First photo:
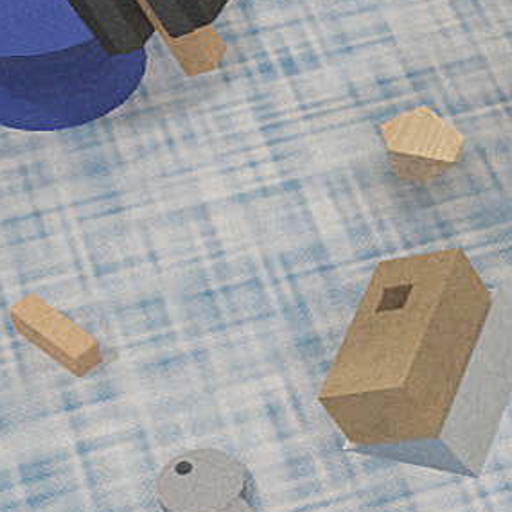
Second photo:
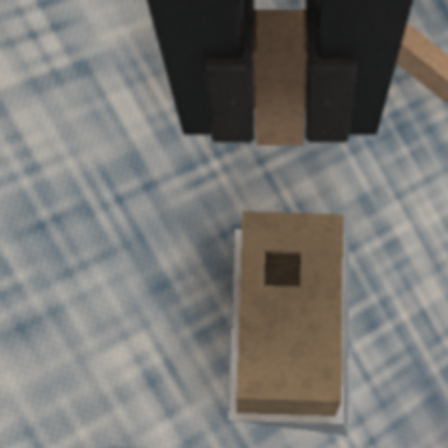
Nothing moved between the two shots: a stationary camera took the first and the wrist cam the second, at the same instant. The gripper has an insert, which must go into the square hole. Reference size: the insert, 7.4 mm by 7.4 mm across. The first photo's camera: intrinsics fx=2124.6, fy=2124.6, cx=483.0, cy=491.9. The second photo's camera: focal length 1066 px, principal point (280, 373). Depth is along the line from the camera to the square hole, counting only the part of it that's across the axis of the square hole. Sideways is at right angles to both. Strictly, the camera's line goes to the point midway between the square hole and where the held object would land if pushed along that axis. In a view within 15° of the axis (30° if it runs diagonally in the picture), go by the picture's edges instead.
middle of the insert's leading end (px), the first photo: (208, 64)
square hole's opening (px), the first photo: (393, 297)
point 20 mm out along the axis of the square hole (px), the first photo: (351, 235)
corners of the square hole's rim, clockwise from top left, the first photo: (384, 287), (413, 282), (402, 307), (373, 311)
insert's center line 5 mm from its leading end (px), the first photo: (196, 44)
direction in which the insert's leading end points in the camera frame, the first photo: [0.46, 0.70, 0.55]
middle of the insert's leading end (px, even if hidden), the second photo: (280, 127)
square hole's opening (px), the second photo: (282, 268)
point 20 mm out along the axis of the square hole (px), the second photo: (286, 236)
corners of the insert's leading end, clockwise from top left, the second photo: (260, 110), (299, 110), (300, 144), (259, 144)
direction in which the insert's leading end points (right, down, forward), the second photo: [0.00, 0.33, 0.94]
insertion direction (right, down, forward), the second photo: [-0.04, 0.25, 0.97]
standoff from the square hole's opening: 74 mm
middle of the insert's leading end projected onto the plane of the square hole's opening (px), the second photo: (267, 281)
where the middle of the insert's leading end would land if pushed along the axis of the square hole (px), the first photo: (377, 308)
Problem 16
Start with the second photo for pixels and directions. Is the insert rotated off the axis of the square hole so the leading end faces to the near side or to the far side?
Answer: near side
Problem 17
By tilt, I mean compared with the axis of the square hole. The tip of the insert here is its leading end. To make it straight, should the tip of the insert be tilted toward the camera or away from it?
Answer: The tip should be tilted 5° away from the camera.
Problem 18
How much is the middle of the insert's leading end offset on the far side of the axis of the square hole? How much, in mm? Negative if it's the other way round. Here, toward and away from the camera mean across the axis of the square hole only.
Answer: -3
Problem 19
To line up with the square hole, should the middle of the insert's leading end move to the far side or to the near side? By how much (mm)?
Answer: far side, 3 mm
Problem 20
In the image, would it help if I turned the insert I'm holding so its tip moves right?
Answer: No
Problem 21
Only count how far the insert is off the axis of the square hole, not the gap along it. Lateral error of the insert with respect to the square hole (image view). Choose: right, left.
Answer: Left
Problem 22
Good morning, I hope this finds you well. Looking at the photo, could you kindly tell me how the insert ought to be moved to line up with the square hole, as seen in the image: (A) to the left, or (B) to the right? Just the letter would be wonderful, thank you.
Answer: B
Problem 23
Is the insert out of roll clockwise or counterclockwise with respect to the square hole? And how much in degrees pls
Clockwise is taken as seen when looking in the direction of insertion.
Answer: counterclockwise, 1°
